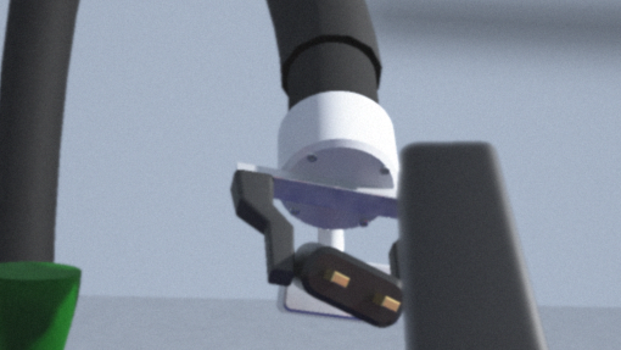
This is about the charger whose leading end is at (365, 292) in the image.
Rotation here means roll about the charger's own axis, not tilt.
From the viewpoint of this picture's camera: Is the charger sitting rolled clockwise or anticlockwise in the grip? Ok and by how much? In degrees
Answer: Clockwise, 17.1 deg
